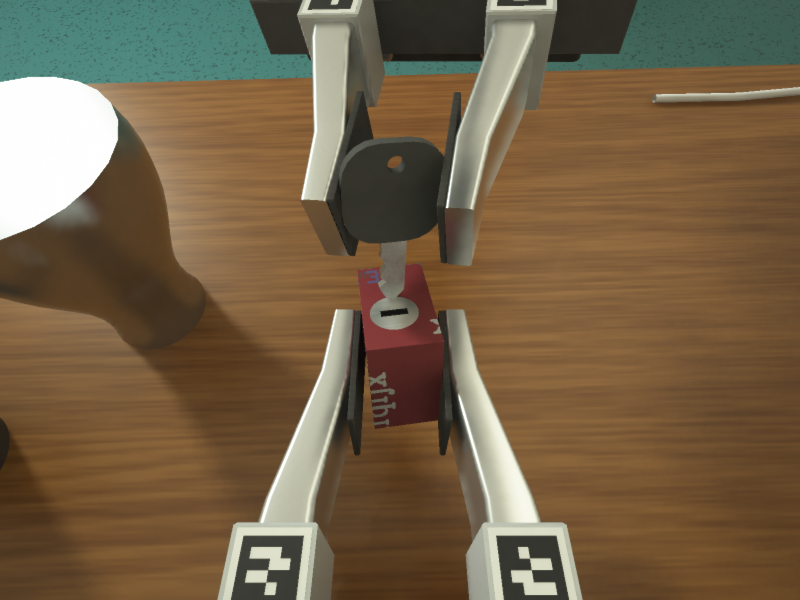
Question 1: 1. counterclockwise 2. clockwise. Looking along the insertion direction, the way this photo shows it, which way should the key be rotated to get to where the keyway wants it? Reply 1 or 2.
2
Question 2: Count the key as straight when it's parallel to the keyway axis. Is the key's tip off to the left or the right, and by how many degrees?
The left, 4°
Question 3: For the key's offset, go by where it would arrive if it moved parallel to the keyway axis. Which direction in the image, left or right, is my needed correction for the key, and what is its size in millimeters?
Right, 0.8 mm
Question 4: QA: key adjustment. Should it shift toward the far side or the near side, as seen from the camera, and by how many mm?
Near side, 6.3 mm
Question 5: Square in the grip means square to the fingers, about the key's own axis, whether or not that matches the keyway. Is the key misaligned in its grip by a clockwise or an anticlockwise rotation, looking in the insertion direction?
Anticlockwise
